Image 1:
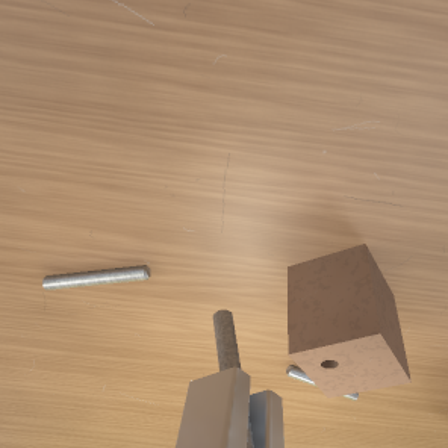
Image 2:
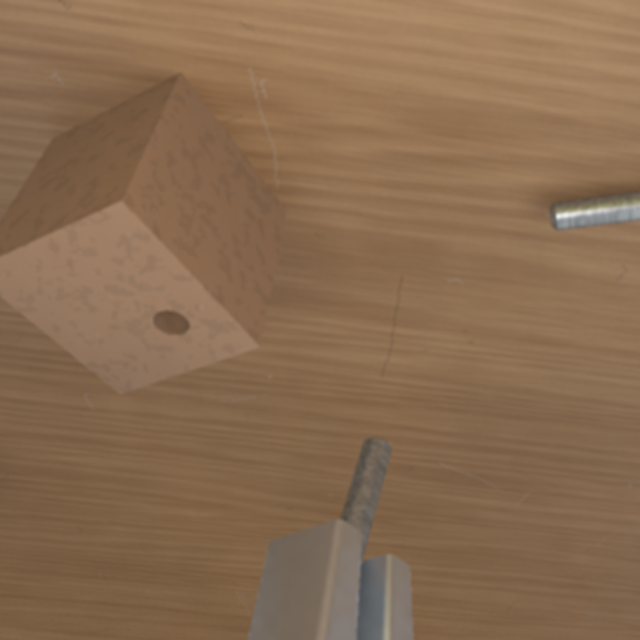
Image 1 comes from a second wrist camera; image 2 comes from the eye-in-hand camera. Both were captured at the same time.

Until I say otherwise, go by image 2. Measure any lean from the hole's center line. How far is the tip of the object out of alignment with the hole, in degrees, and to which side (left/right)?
12 degrees, right
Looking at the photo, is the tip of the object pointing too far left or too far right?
It's pointing too far right.
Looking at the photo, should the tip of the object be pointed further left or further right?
It should be pointed further left.
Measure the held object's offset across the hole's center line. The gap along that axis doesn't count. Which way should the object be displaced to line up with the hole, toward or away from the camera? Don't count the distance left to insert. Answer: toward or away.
toward
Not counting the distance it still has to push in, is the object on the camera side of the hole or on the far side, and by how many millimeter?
On the far side, 21 mm.
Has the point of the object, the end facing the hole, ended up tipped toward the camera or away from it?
Toward the camera
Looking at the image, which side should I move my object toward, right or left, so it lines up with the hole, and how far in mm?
Left, 34 mm
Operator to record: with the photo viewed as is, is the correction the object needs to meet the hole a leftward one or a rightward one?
Leftward
